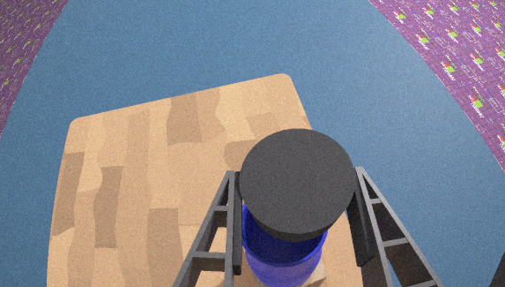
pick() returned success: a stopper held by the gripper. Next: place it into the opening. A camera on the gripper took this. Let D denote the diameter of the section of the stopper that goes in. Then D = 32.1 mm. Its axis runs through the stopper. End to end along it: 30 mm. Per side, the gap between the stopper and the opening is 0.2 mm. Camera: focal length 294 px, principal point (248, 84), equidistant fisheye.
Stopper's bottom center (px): (295, 208)
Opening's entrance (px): (282, 222)
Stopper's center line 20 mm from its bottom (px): (296, 189)
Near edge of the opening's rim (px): (280, 263)
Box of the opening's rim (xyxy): [240, 185, 325, 263]
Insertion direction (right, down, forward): [0.11, 0.70, 0.71]
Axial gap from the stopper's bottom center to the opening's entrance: 2.9 mm
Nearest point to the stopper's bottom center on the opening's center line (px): (282, 220)
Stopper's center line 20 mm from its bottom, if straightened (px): (297, 187)
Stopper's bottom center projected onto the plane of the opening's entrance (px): (295, 211)
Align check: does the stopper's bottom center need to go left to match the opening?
Yes
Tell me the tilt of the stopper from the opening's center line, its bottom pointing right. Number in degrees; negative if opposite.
0.3
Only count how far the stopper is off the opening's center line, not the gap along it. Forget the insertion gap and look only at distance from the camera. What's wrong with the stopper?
Too far from the camera.
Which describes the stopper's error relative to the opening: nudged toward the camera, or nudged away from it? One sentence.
It's nudged away from the camera.
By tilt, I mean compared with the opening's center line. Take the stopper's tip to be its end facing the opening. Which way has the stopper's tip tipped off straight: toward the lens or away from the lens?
Away from the lens, by 1.8°.
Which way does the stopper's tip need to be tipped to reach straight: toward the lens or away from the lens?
Toward the lens, by 1.8°.
